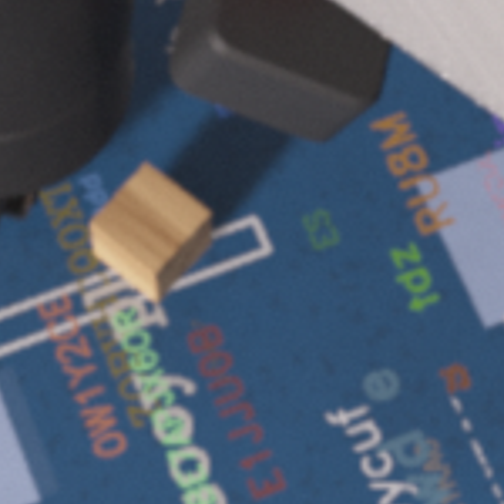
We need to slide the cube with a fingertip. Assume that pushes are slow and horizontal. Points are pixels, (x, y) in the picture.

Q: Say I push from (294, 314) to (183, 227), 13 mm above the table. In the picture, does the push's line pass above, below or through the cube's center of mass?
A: Above it

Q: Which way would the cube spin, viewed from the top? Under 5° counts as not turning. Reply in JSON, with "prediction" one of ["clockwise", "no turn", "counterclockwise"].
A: {"prediction": "counterclockwise"}
